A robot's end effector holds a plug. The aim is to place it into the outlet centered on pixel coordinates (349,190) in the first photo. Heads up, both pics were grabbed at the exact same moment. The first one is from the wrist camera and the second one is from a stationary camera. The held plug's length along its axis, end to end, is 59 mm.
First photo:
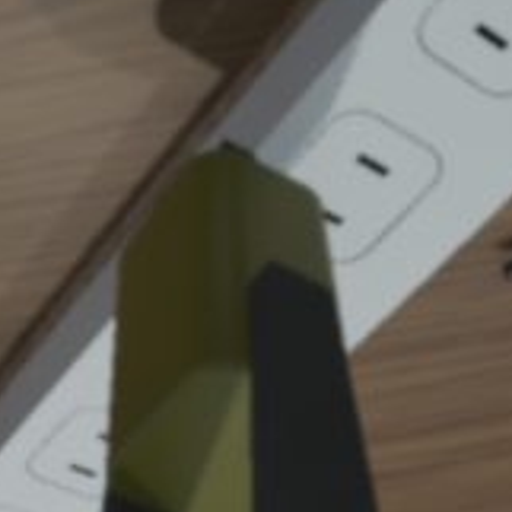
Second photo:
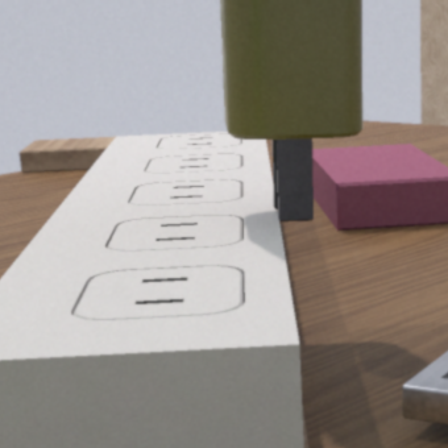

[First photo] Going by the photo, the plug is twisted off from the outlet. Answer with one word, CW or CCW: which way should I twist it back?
CW

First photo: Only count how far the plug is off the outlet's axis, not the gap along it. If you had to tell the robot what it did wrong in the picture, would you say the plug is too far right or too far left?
I'd say it's too far left.

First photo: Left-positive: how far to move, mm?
-22 mm

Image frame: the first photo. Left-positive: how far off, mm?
22 mm

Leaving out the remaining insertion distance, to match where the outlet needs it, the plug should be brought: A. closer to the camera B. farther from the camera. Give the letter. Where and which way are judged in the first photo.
B
